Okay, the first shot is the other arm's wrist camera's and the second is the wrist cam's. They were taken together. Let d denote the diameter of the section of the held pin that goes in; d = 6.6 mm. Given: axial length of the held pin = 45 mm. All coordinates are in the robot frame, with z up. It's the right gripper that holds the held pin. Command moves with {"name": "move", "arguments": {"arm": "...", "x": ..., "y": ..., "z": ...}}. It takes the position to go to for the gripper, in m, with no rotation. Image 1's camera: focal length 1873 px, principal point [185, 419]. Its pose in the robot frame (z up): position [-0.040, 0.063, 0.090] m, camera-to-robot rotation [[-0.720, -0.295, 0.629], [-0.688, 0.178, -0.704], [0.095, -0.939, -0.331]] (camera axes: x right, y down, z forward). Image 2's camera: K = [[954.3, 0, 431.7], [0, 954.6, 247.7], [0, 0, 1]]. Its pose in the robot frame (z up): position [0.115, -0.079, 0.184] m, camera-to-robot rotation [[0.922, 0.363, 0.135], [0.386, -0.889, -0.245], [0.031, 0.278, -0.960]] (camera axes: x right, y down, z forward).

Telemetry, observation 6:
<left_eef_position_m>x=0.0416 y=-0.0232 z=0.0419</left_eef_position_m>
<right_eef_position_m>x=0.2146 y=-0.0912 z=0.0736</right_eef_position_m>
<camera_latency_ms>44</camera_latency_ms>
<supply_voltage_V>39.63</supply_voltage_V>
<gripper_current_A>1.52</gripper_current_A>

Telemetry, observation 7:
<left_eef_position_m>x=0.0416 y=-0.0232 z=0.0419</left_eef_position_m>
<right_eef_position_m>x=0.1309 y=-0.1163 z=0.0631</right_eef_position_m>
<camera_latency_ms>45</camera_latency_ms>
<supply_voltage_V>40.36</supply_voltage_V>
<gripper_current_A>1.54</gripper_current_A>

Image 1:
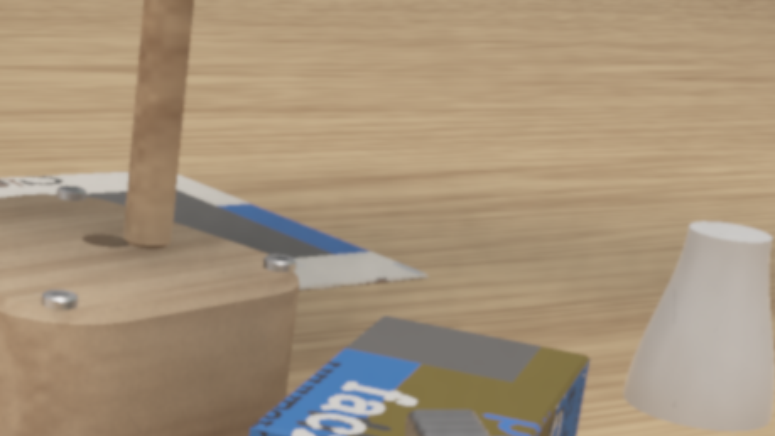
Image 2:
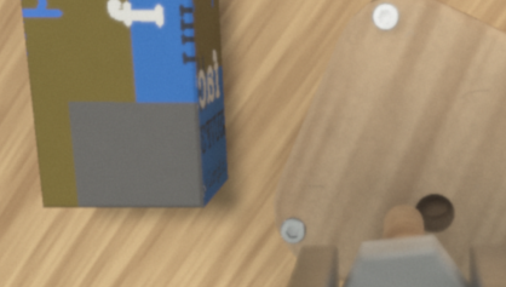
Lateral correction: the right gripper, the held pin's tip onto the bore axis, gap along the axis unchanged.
{"name": "move", "arguments": {"arm": "right", "x": 0.1351, "y": -0.1129, "z": 0.0631}}

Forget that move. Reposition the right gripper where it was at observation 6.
{"name": "move", "arguments": {"arm": "right", "x": 0.2146, "y": -0.0912, "z": 0.0736}}

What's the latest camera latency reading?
45 ms

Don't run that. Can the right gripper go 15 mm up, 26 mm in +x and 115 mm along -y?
{"name": "move", "arguments": {"arm": "right", "x": 0.1569, "y": -0.2313, "z": 0.0781}}
